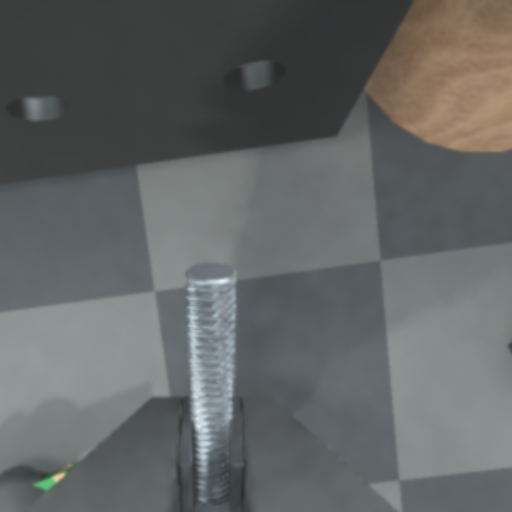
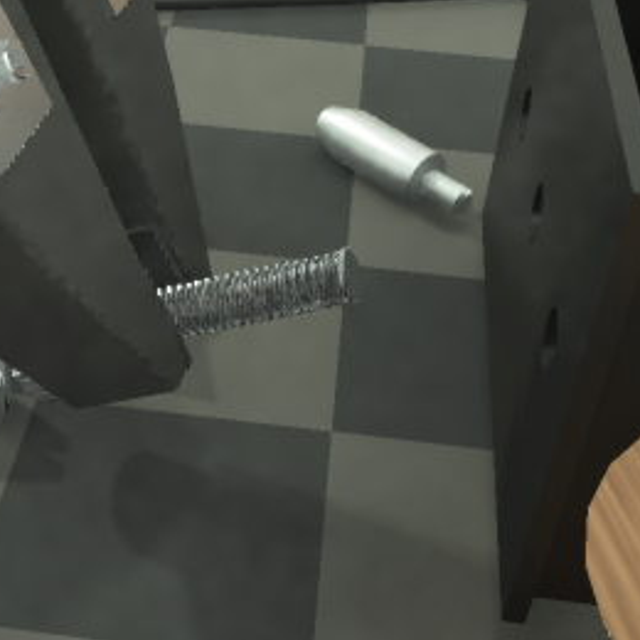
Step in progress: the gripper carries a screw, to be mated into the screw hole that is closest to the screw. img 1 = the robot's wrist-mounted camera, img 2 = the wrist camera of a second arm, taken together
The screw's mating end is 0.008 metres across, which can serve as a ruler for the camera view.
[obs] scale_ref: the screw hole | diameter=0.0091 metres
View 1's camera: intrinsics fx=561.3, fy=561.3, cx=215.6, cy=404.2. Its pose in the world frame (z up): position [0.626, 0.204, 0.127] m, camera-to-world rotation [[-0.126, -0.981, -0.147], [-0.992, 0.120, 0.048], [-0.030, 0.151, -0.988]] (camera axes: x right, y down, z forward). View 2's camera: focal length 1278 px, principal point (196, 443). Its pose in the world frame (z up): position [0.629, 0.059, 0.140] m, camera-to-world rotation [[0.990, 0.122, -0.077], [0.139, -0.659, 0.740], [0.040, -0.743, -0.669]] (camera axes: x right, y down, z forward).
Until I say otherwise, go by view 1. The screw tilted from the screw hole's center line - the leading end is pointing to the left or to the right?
Right
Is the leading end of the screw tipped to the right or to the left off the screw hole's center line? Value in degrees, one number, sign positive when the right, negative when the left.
8
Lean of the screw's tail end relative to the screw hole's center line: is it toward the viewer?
No
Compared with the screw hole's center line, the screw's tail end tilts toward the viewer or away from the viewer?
Away
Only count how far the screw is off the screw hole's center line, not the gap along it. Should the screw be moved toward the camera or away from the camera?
away from the camera
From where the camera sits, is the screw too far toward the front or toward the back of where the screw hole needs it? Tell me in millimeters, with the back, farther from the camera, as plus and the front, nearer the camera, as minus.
-1 mm
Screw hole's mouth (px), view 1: (254, 76)
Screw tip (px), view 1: (210, 271)
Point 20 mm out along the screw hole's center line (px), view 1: (270, 220)
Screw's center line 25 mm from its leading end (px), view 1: (211, 407)
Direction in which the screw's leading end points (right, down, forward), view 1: [0.00, -0.82, -0.58]
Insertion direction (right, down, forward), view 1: [-0.13, -0.98, -0.15]
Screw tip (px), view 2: (352, 274)
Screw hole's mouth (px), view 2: (549, 341)
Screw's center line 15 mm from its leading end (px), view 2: (254, 295)
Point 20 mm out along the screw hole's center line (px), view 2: (395, 323)
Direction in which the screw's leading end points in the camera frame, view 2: [0.88, -0.14, -0.46]
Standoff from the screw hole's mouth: 26 mm
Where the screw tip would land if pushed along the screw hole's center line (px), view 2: (545, 296)
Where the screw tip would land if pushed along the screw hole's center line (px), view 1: (187, 85)
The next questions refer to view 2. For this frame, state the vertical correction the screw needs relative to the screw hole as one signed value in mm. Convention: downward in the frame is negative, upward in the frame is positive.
-6 mm
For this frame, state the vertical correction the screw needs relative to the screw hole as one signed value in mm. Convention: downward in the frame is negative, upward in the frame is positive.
-6 mm
